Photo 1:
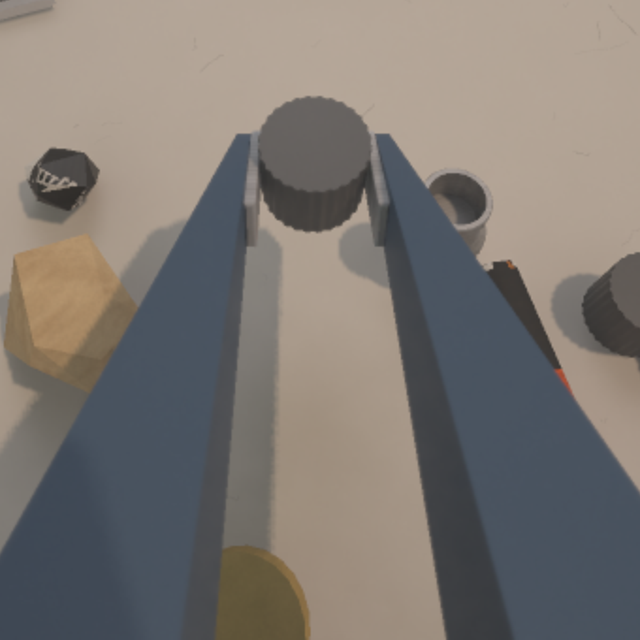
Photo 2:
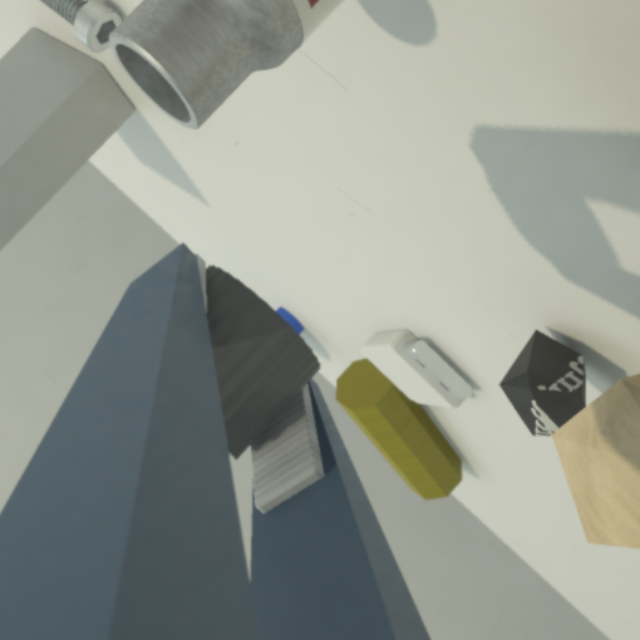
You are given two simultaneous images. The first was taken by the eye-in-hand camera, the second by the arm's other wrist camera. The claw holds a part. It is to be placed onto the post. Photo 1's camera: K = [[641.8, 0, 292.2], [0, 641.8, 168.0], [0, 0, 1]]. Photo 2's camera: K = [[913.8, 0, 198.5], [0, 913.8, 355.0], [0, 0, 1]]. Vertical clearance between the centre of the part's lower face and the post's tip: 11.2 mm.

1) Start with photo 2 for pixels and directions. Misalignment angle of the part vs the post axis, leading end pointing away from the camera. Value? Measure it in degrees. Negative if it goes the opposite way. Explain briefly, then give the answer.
If it were straight, the part would be seen about 82° from end-on
It's seen about 81° from end-on
Its back end leans 82 - 81 = 1° nearer to the camera, so its leading end points further from the camera
Final answer: 1
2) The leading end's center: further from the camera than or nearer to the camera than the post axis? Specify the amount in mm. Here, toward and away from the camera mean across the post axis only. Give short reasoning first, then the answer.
Photo 2: leading end at (264, 317), post at (153, 84)
Photo 1: leading end at (312, 186), post at (457, 198)
Let g be the gap along the axis, d the offset away from photo 2's camera, and s the offset to the right in photo 2
s ≈ 33.6 mm
In photo 2 it looks 11.6 mm out along the axis: 0.97 g + 0.23 d - 0.03 s = 11.6
In photo 1 it looks -28.7 mm across the axis (right is positive): -0.72 d - 0.69 s = -28.7
Solving: g = 11.2 mm, d = 7.7 mm
Final answer: 7.7 mm further
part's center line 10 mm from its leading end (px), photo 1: (313, 163)
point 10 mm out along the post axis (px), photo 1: (466, 176)
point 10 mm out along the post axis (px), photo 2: (101, 137)
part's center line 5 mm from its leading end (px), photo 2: (240, 342)
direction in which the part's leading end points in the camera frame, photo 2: [0.68, -0.73, 0.08]
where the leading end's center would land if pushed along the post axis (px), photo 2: (315, 262)
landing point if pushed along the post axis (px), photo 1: (311, 210)
